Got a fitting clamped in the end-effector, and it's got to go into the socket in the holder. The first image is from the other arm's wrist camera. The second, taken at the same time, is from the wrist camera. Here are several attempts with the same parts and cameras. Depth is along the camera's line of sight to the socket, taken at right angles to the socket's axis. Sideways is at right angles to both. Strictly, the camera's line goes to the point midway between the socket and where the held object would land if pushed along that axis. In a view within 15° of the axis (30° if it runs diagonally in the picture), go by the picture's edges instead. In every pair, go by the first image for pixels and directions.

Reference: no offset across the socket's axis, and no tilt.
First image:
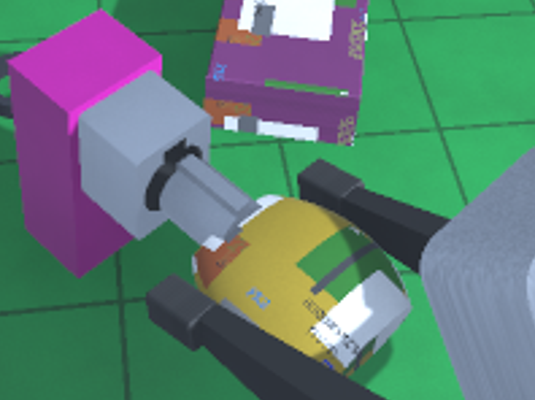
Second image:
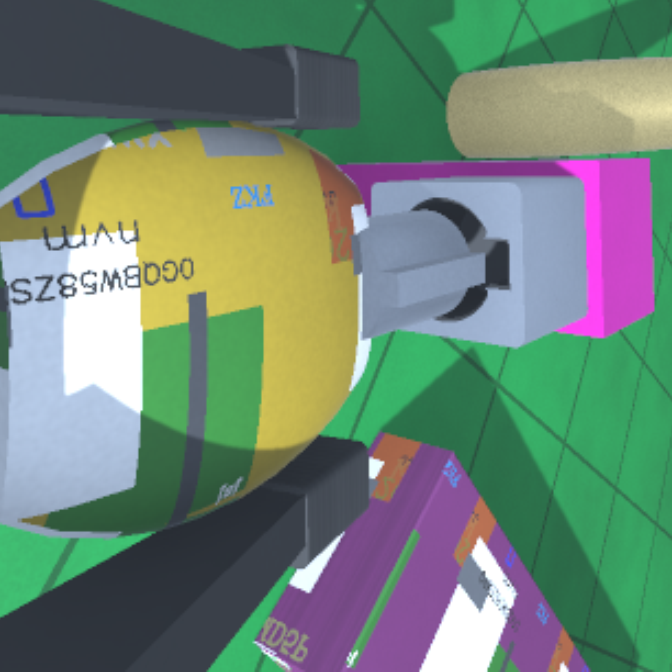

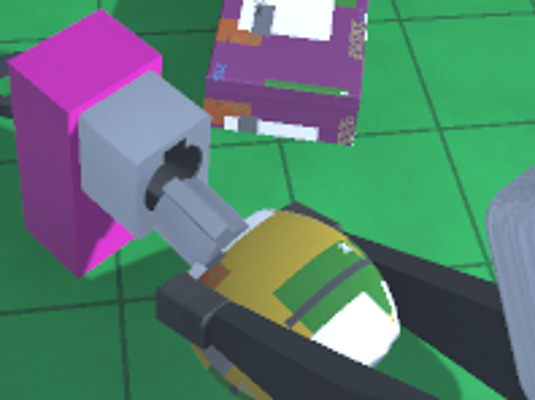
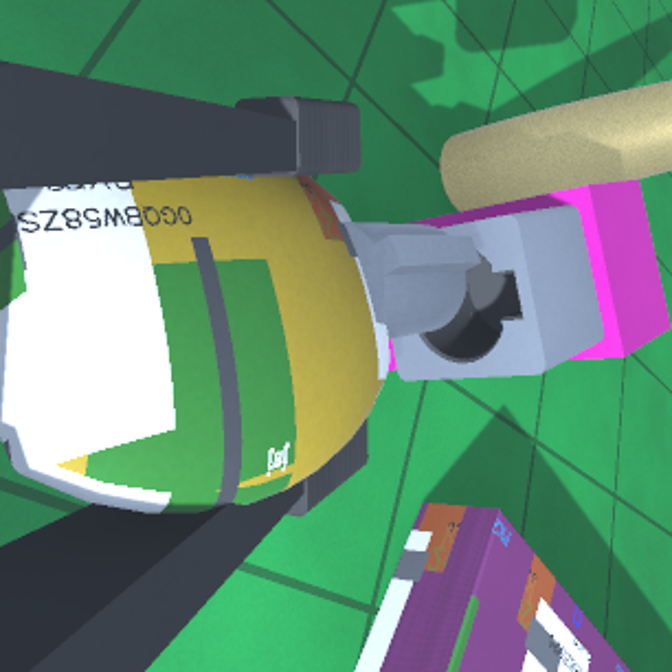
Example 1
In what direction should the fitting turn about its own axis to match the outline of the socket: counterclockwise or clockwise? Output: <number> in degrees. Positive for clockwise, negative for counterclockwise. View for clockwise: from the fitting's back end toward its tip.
16
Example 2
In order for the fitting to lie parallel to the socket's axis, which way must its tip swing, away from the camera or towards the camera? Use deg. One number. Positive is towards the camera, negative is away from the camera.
6
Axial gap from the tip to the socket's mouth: 7.3 mm

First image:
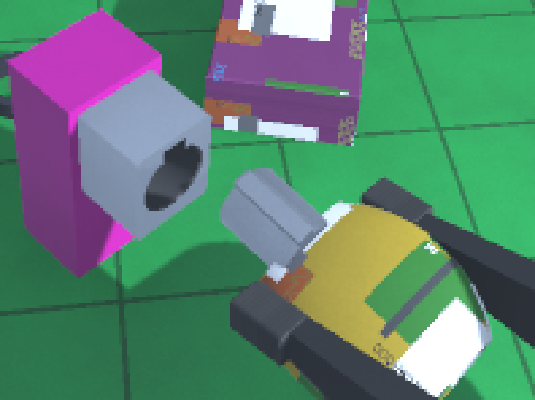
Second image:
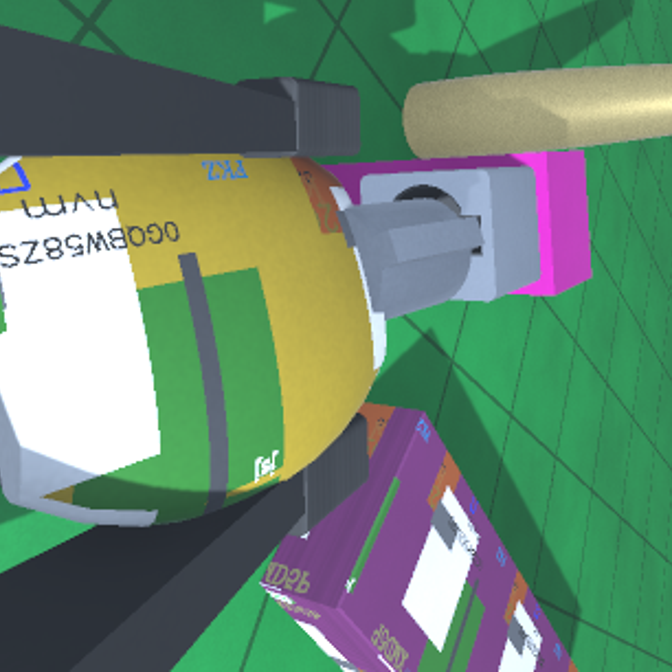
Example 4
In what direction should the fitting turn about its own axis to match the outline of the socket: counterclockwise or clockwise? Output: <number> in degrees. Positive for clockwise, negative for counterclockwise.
18
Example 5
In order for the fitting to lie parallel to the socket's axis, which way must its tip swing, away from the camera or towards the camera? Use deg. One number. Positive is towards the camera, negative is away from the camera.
-5
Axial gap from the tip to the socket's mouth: 24.7 mm
